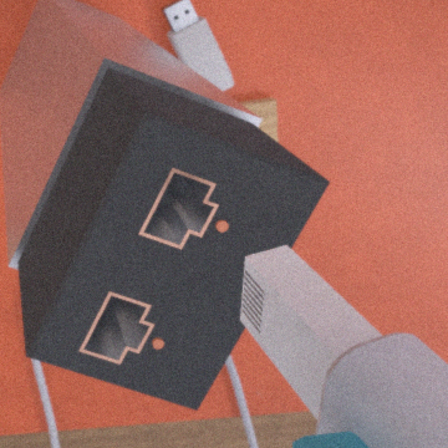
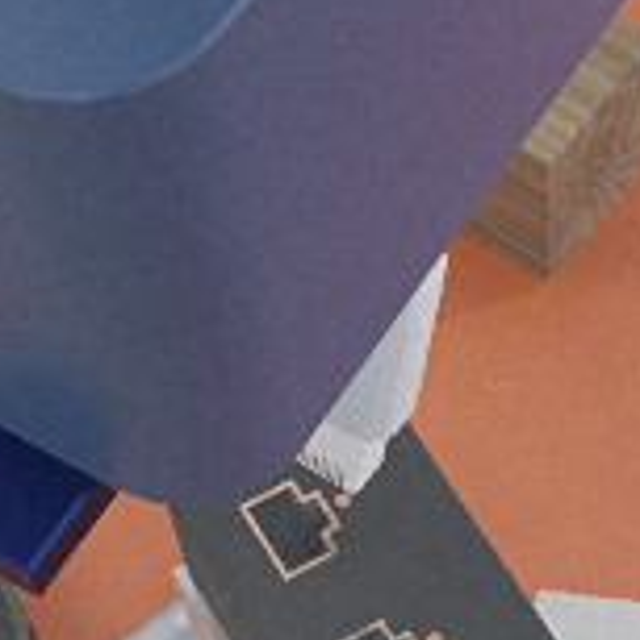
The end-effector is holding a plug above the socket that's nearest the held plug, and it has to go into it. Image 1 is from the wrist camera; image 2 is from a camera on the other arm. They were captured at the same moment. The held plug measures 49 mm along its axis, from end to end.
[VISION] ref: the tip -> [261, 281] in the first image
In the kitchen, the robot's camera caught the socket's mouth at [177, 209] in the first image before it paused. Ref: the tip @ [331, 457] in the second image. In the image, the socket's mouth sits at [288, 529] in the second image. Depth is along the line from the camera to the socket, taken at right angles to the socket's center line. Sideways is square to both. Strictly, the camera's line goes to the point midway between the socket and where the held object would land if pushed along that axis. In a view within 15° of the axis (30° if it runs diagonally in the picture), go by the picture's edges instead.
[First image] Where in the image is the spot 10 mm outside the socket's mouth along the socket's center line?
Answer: [204, 251]

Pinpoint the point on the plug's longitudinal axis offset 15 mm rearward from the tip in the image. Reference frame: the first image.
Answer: [362, 394]

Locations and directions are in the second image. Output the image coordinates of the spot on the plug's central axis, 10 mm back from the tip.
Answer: [339, 412]

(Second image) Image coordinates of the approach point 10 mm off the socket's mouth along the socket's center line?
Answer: [280, 493]

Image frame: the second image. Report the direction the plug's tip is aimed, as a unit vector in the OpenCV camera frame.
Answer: [-0.17, 0.44, 0.88]

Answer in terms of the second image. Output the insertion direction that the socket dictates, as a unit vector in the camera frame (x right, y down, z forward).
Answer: [0.01, 0.37, 0.93]

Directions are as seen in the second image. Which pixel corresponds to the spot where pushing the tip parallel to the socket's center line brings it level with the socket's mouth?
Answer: [339, 503]

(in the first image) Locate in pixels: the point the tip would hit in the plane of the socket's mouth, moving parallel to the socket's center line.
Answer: [218, 224]

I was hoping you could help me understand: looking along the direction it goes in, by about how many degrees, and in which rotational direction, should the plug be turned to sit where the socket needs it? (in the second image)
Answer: 28.3° clockwise

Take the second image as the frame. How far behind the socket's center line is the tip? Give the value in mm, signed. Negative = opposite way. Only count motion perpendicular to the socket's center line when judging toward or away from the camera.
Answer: 2.5

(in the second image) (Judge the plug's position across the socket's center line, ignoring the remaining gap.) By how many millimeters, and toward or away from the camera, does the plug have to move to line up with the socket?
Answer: 2.5 mm toward the camera.

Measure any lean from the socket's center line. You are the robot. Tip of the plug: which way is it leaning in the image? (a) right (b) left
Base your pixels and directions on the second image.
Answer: b

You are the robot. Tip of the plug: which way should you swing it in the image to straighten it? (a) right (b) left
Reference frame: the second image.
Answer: a

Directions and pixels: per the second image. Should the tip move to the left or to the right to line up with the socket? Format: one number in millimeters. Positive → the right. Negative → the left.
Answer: -7.4

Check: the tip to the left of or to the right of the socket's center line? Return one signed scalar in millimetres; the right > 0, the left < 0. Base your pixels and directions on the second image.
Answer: 7.4

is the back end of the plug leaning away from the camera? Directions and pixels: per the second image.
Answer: yes

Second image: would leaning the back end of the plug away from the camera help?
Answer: no
